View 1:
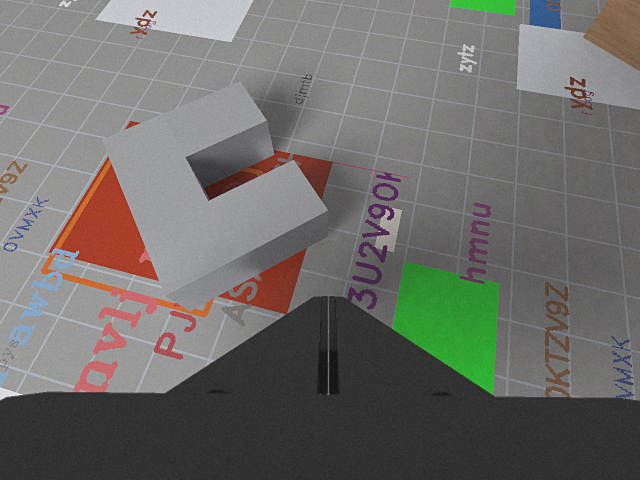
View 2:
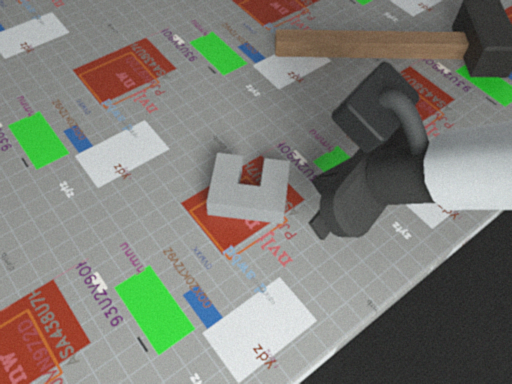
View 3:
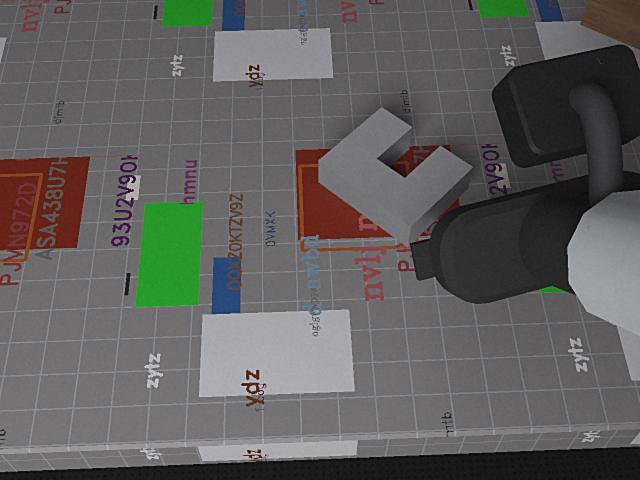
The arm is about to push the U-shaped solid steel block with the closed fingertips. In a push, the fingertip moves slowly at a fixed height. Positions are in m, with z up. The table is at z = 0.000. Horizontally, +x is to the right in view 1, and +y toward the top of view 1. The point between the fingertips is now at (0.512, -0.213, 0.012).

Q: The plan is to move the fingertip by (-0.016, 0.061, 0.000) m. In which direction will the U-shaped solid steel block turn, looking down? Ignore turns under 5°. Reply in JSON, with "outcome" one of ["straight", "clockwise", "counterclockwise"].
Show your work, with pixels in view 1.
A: The push goes from (328, 314) to (285, 159).
In view 1, it goes mostly up.
The center of mass is at (210, 191).
The push's line passes right of the center of mass.
Pushing up, right of the center of mass, turns it counterclockwise.
Answer: {"outcome": "counterclockwise"}

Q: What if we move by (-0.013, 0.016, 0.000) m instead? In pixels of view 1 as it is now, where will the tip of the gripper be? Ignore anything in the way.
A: (288, 266)
